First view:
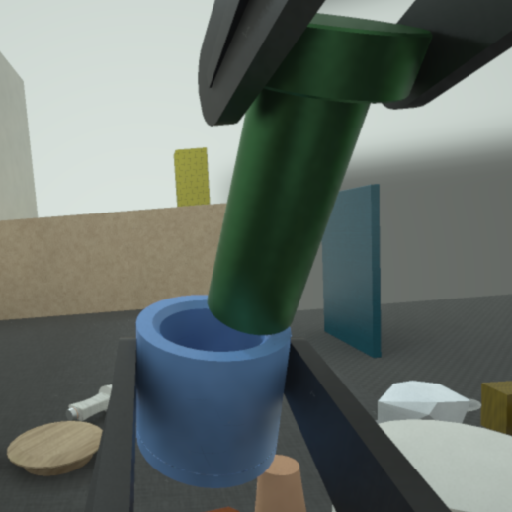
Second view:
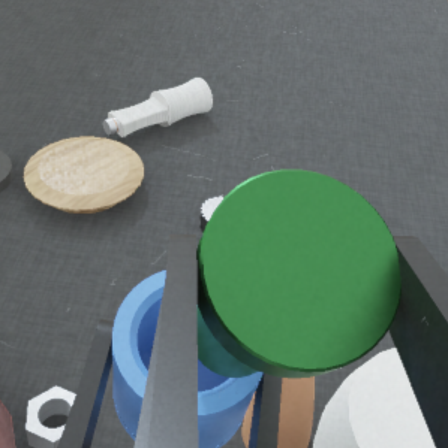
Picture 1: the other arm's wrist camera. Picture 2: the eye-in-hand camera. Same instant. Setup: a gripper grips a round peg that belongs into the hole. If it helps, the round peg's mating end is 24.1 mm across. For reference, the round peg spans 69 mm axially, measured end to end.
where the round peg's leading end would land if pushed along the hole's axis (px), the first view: (248, 319)
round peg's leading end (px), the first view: (249, 306)
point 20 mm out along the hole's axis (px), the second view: (198, 301)
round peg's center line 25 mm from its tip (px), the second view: (252, 312)
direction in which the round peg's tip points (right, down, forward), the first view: [-0.08, 0.81, 0.58]

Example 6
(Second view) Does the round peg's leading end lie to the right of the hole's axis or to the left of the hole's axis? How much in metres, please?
0.0105 m right

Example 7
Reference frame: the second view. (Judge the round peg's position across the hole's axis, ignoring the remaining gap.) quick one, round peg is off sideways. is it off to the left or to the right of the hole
to the right
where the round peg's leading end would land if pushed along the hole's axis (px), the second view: (231, 337)

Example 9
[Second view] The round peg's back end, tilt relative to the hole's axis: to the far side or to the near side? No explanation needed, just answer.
near side
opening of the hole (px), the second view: (191, 335)
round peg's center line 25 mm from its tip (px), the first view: (271, 227)
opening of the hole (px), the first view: (211, 322)
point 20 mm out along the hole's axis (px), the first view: (216, 253)
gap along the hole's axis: 0.0040 m
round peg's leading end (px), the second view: (233, 330)

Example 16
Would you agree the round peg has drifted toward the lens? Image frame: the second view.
No

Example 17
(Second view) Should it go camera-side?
Yes.

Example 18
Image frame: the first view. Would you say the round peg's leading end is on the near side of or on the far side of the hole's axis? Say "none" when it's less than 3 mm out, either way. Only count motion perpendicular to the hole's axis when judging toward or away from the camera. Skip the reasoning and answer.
far side

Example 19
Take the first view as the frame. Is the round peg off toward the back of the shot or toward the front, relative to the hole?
Toward the back

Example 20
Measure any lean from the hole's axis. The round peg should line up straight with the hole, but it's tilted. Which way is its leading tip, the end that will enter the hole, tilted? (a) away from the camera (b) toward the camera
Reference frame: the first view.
a
